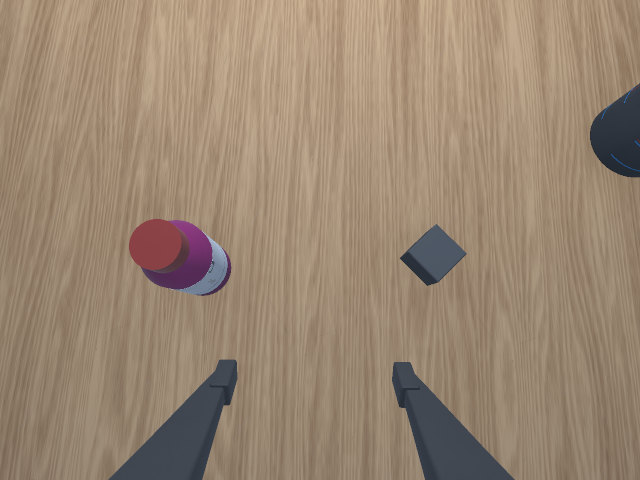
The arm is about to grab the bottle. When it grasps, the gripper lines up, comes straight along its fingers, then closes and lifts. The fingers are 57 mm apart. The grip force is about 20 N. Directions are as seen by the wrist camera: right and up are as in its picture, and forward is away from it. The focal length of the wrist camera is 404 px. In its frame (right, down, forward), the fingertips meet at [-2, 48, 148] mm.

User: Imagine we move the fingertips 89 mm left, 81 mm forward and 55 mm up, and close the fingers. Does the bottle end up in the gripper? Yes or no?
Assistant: Yes

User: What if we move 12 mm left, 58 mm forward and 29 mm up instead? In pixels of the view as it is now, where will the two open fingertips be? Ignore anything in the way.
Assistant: [236, 277] and [347, 279]

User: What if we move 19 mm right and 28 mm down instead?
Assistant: [289, 445] and [444, 447]

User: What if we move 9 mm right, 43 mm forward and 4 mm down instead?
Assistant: [275, 348] and [395, 350]

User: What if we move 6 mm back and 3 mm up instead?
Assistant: [234, 365] and [395, 367]
